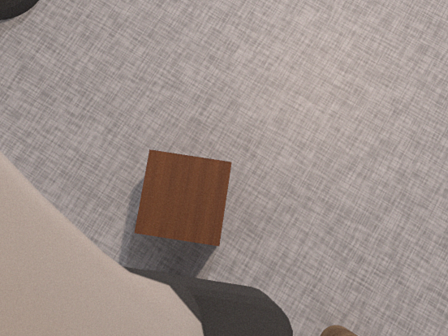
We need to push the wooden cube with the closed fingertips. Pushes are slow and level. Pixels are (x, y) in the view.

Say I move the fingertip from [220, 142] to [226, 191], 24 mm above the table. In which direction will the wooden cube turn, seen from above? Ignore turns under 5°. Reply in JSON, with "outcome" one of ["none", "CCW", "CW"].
{"outcome": "CW"}
